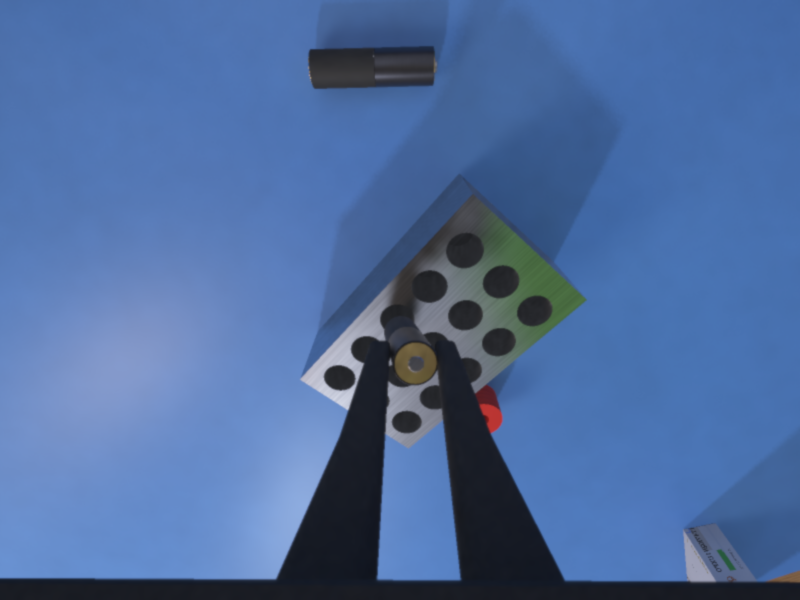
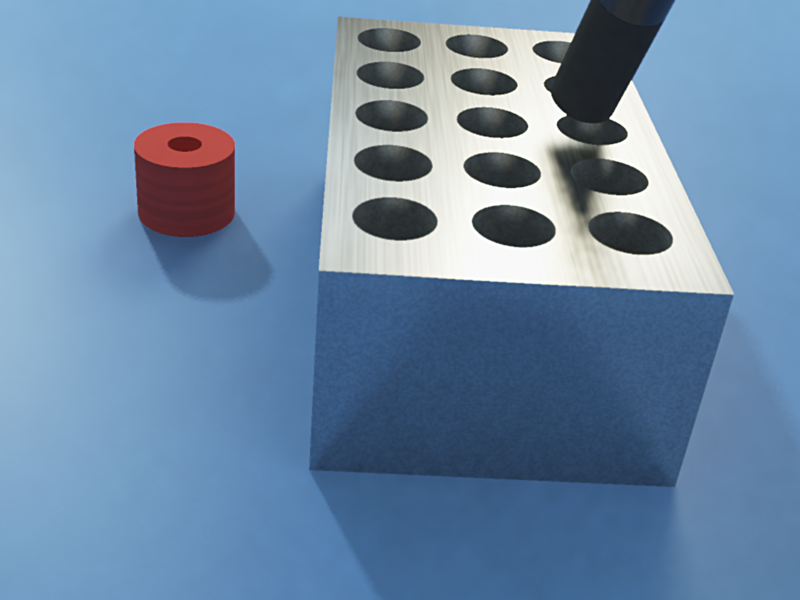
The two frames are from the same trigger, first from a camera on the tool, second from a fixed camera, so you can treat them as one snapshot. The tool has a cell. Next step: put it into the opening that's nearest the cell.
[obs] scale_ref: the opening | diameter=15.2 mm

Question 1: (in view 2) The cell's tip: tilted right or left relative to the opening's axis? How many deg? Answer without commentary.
left, 13°

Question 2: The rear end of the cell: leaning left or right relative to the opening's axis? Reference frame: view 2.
right

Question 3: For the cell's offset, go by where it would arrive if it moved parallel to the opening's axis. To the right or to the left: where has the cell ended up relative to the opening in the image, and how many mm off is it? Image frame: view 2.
To the left, 3 mm

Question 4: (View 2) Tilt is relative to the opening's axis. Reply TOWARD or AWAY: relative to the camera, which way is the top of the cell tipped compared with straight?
TOWARD

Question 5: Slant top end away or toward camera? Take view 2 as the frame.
away

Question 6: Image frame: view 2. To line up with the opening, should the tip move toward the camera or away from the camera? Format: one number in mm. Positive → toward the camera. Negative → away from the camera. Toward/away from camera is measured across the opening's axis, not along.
0
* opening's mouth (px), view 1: [397, 319]
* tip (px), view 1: [400, 332]
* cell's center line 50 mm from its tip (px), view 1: [415, 363]
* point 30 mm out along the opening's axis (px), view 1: [395, 359]
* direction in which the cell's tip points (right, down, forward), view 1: [-0.09, -0.11, 0.99]
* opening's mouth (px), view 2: [592, 129]
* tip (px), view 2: [582, 99]
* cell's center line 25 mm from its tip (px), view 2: [629, 5]
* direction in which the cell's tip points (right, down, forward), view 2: [-0.23, 0.57, 0.79]
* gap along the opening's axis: 6 mm
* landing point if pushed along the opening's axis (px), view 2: [577, 125]
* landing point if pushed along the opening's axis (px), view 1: [400, 325]
